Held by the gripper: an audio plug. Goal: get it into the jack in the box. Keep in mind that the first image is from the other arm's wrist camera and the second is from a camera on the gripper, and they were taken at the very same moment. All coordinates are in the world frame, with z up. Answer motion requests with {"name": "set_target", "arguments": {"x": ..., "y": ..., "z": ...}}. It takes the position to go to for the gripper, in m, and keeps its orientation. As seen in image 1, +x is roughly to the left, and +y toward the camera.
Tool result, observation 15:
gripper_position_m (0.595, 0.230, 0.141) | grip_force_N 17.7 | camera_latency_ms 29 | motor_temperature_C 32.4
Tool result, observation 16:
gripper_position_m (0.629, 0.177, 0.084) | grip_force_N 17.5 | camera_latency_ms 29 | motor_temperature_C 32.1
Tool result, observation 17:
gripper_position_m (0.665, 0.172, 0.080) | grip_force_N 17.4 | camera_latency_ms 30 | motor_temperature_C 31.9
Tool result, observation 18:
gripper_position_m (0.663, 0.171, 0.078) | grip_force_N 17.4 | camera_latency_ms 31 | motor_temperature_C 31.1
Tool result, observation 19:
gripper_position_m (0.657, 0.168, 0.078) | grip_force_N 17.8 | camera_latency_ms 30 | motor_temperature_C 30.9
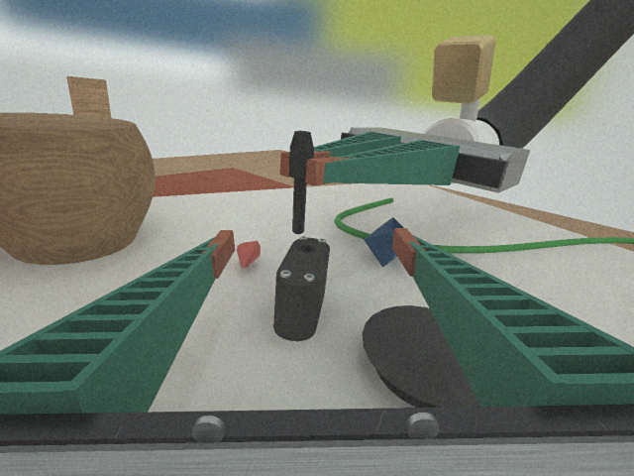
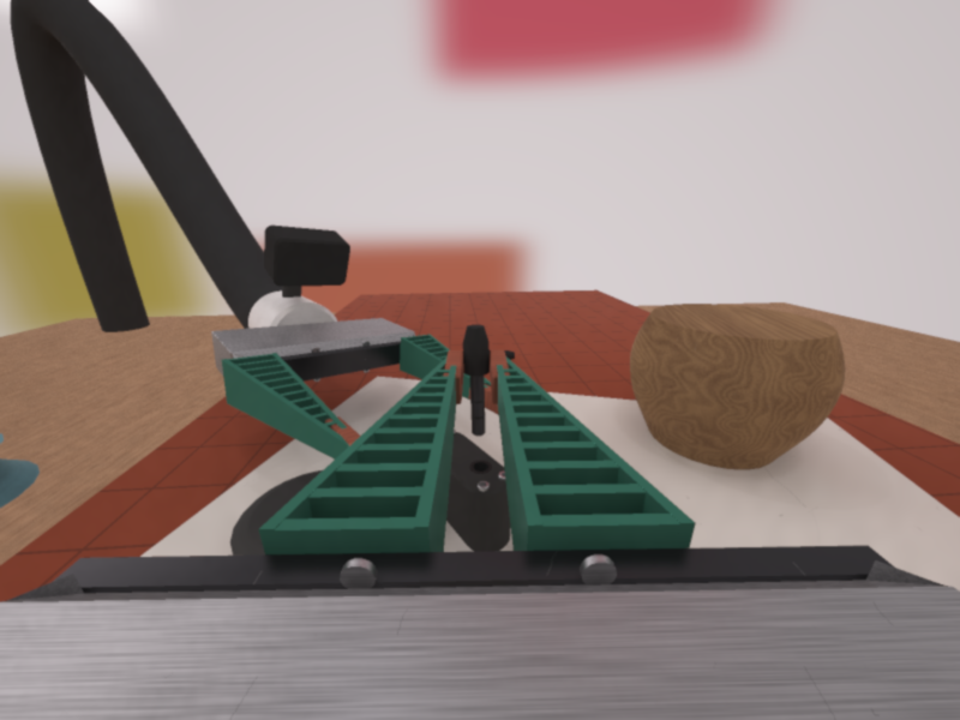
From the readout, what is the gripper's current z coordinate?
0.078 m

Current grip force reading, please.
17.8 N

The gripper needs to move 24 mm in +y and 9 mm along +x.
{"name": "set_target", "arguments": {"x": 0.666, "y": 0.192, "z": 0.078}}

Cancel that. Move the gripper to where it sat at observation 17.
{"name": "set_target", "arguments": {"x": 0.665, "y": 0.172, "z": 0.080}}
